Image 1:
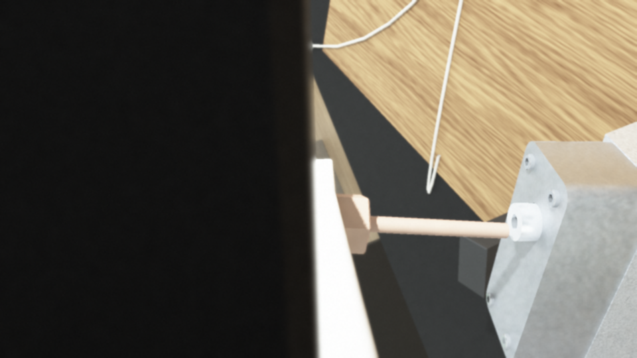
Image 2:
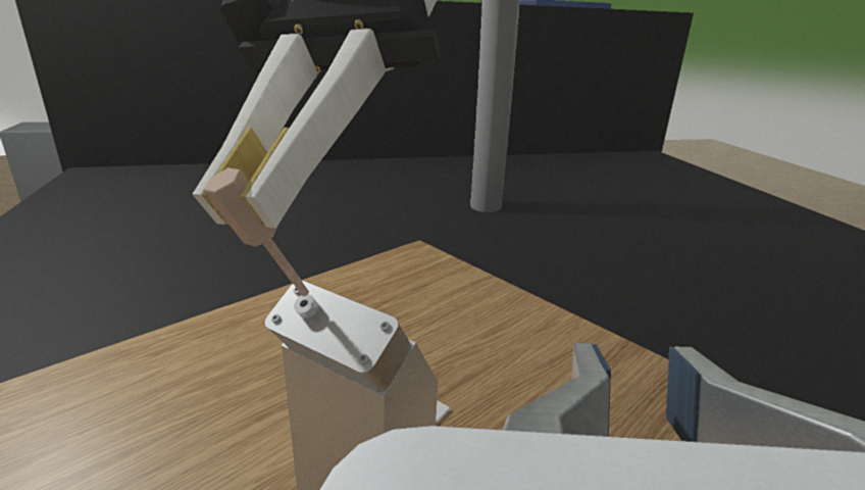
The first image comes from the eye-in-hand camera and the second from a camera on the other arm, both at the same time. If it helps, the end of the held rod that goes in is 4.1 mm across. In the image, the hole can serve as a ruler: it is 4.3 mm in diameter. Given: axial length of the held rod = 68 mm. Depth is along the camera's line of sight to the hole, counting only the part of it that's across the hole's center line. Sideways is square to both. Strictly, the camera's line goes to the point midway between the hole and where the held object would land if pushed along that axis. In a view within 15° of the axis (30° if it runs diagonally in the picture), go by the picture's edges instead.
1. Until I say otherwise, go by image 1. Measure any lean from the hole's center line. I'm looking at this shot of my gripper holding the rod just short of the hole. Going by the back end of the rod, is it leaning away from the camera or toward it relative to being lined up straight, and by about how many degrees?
Toward the camera, 8°

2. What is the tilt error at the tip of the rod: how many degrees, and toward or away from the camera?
8° away from the camera

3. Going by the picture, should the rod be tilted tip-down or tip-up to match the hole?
tip-up

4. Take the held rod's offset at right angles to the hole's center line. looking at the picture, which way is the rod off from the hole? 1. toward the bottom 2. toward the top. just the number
1

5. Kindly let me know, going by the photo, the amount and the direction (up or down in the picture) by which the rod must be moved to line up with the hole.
Up, 2 mm

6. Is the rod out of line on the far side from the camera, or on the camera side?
On the camera side, 3 mm.

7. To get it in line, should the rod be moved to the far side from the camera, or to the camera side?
To the far side from the camera, 3 mm.

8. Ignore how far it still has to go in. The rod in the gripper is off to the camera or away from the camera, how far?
To the camera, 3 mm.
